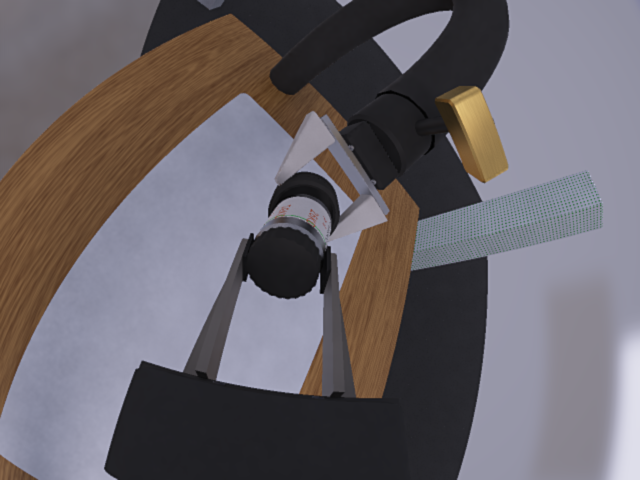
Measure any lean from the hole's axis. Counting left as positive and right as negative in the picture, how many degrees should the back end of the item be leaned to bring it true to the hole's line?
-8°
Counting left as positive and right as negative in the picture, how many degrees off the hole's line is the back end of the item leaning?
8°
